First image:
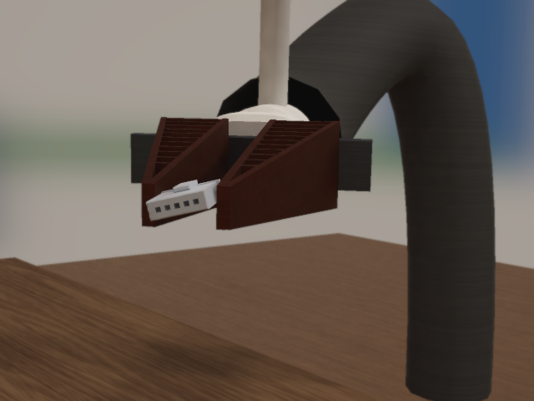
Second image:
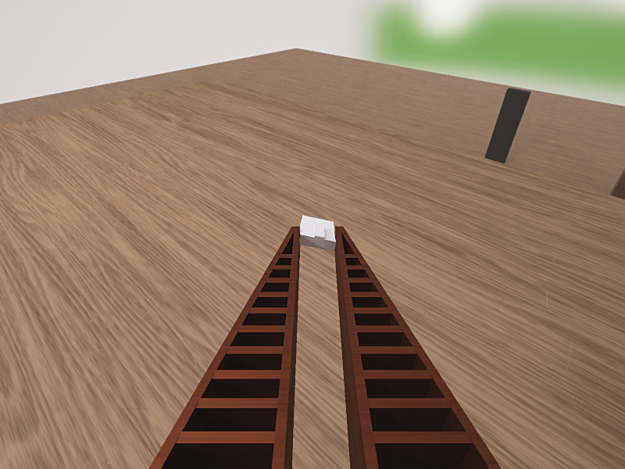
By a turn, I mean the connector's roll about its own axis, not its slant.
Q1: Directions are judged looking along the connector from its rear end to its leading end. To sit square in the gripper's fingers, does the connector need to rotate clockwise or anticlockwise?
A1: anticlockwise
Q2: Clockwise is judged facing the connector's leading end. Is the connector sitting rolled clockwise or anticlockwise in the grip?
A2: anticlockwise
